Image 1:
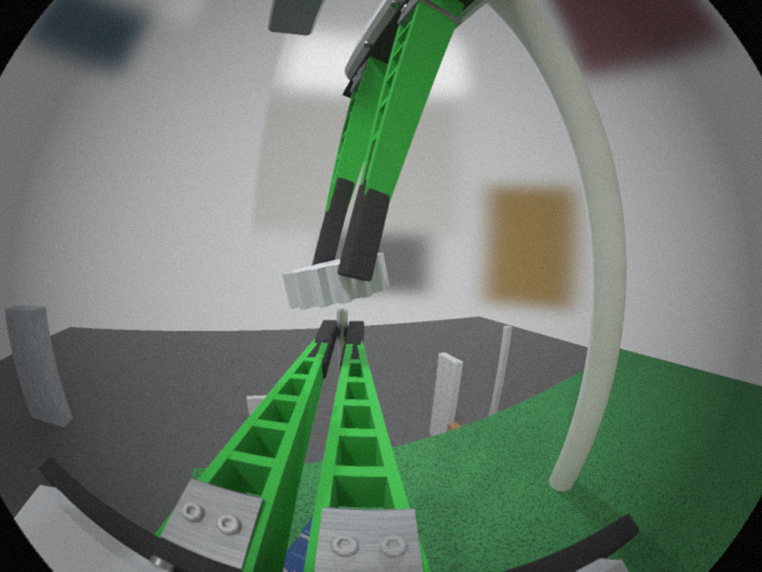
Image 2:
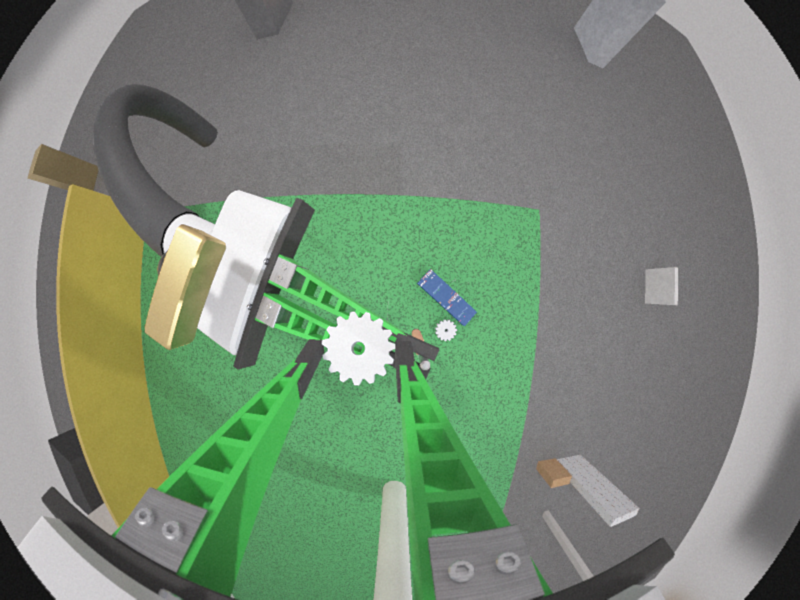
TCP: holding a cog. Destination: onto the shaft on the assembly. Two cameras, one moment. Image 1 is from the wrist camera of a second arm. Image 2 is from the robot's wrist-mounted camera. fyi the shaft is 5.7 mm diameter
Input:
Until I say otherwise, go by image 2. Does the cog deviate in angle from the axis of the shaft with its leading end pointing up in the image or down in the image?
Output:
down
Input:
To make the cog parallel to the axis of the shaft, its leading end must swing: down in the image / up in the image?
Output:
up
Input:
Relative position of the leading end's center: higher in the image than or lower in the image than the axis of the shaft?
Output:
higher
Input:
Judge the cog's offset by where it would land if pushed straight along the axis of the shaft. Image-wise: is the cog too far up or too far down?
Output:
Too far up
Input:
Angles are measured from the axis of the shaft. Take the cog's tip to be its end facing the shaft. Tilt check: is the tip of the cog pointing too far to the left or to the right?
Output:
left
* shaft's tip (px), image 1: [342, 307]
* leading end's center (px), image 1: [338, 294]
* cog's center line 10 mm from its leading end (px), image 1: [333, 267]
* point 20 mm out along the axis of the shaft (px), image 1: [342, 268]
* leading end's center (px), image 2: [360, 348]
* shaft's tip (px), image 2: [425, 365]
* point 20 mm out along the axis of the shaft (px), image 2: [428, 375]
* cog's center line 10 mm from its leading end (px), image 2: [358, 348]
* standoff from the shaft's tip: 13 mm
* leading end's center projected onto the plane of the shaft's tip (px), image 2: [363, 344]
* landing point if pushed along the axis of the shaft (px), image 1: [338, 329]
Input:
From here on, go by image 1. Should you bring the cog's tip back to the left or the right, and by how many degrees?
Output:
The left, 12°
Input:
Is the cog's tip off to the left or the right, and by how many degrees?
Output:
The right, 12°
